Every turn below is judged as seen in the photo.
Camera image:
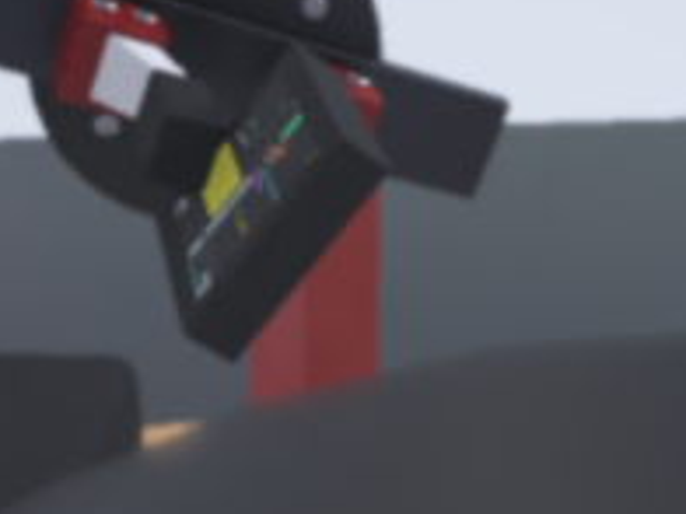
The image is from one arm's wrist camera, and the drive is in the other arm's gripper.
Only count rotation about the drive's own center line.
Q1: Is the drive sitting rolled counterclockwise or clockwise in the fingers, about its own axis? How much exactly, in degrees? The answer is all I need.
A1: clockwise, 19°

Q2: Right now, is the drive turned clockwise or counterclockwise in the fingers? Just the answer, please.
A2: clockwise
